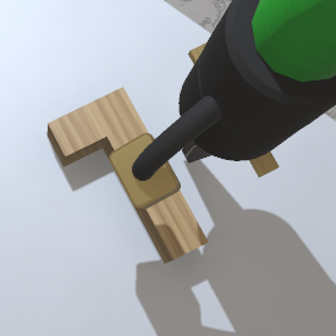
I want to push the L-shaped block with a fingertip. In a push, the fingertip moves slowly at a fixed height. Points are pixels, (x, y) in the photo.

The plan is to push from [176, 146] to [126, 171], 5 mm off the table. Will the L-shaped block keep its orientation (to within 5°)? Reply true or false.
true
